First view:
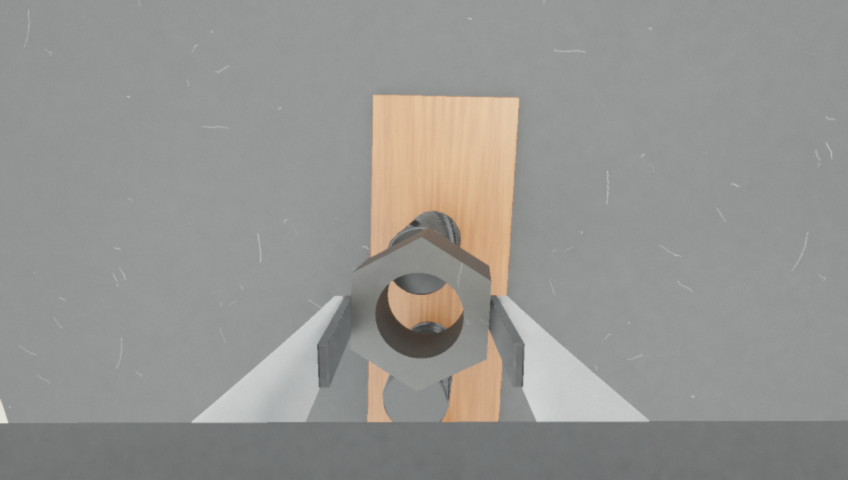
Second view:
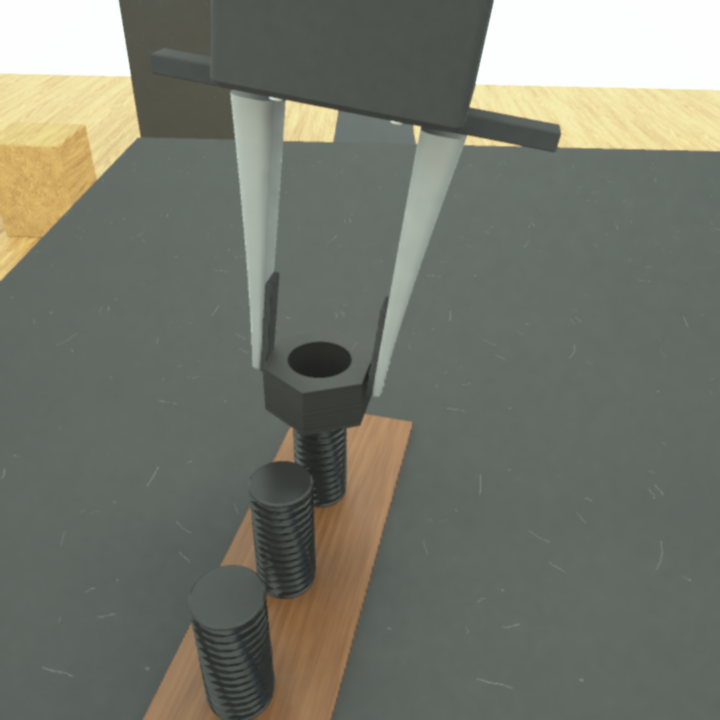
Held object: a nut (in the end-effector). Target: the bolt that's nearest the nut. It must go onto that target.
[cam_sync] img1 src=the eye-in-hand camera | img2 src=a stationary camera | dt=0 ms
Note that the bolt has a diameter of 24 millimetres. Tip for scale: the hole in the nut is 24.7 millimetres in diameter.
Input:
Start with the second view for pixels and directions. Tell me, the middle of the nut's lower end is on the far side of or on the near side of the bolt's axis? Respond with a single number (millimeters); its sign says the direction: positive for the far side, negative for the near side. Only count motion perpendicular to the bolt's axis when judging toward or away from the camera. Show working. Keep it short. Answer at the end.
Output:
The second view: leading end at (320, 400), bolt at (319, 399)
The first view: leading end at (426, 296), bolt at (419, 261)
Let g be the gap along the axis, d the offset away from the second view's camera, and s the offset to the right in the second view
s ≈ 0.4 mm
In the second view it looks -0.4 mm out along the axis: 0.79 g + 0.61 d = -0.4
In the first view it looks 8.4 mm out along the axis: 0.23 g - 0.69 d - 0.69 s = 8.4
Solving: g = 7.3 mm, d = -10.1 mm
So: -10.1
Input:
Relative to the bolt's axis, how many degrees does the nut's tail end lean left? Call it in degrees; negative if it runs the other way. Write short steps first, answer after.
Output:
Leading end at (320, 400)
20 mm back along its center line: (319, 360)
If it were straight, that would be at (319, 359)
The difference has a component of 0.3 px right
At about 2.6 px/mm, that's 0.3 / 2.6 = 0.1 mm
Its tail end leans asin(0.1 / 20) = 0° that way
So: 0
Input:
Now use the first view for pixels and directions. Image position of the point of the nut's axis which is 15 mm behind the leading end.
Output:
(421, 310)
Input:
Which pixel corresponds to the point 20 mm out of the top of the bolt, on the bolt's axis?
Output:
(411, 275)
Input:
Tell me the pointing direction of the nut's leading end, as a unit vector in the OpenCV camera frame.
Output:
[0.11, -0.16, 0.98]
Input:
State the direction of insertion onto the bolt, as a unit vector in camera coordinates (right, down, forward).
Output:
[0.11, -0.16, 0.98]
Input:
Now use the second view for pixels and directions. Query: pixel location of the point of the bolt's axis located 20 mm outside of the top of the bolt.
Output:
(318, 360)
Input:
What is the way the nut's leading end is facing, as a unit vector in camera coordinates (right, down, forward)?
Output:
[-0.02, 0.82, 0.57]
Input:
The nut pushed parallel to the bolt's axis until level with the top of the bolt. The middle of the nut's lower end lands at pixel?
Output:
(320, 415)
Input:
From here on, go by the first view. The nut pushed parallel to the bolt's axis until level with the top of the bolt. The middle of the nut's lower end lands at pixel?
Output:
(428, 290)
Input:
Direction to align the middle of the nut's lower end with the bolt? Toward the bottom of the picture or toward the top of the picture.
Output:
Up
